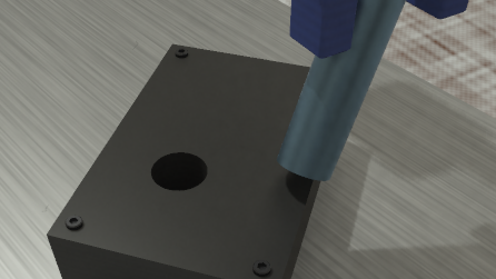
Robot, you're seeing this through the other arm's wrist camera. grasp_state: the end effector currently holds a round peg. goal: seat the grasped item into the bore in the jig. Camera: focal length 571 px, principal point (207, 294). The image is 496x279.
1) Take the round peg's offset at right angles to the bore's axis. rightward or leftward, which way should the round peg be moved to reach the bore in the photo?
leftward
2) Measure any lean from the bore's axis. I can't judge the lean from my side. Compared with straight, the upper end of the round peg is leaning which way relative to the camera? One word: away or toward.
away
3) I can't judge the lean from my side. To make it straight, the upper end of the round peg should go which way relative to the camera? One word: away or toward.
toward
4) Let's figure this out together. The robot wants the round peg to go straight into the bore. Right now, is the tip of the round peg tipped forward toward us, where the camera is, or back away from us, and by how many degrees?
Forward toward us, 24 degrees.
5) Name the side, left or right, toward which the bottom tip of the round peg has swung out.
left
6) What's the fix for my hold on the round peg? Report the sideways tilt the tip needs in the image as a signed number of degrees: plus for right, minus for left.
16°
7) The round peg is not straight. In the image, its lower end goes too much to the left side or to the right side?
left
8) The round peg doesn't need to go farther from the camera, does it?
Yes, it does.
